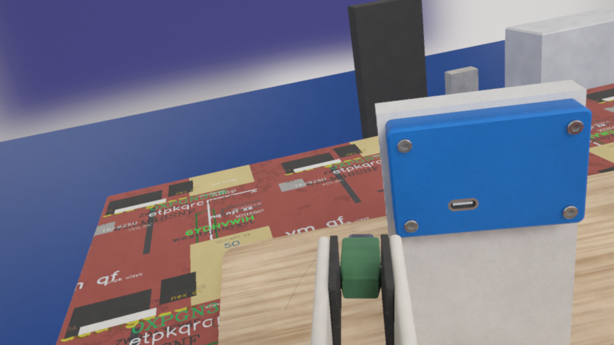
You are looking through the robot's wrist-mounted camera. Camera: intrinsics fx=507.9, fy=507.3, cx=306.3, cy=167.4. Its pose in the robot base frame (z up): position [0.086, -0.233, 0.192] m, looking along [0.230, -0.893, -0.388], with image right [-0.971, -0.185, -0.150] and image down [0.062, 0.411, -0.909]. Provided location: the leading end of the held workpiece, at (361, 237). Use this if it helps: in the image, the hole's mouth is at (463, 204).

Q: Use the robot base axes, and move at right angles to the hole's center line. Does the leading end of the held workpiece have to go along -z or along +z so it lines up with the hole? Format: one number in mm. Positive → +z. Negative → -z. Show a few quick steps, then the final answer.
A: Move right ≈ 35.7 mm, along [-0.99, -0.10, 0.12]
Move farther from the camera ≈ 1.7 mm, along [-0.12, -0.01, -0.99]
z: 35.7 × 0.12 + 1.7 × -0.99 = 2.6 mm
Final answer: 2.6
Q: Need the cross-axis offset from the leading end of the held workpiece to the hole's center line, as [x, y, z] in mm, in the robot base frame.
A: [-35.5, -3.8, 2.5]
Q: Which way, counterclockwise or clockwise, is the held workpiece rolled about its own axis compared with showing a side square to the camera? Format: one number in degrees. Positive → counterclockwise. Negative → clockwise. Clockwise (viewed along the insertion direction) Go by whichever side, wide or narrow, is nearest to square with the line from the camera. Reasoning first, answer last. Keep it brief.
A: Across its tip, its midline runs from (348, 237) to (373, 236)
Square to the camera, that would run from (348, 236) to (373, 237)
So it's rolled about 2° counterclockwise
Final answer: 2
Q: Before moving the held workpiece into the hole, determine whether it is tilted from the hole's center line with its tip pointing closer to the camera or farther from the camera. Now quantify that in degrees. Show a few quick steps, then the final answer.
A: If it were straight, the held workpiece would be seen about 31° from end-on
It's seen about 27° from end-on
Its back end leans 31 - 27 = 4° closer to the camera, so its tip points farther from the camera
Final answer: Farther, 4°
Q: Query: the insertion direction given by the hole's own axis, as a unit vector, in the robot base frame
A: [0.11, -0.99, 0.00]
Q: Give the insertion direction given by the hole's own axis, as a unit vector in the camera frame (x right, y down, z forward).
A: [0.08, -0.40, 0.91]
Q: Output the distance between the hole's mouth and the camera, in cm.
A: 18.3 cm
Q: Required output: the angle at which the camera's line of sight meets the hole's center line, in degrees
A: 30°
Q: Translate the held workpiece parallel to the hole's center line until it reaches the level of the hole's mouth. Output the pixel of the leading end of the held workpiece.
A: (360, 220)
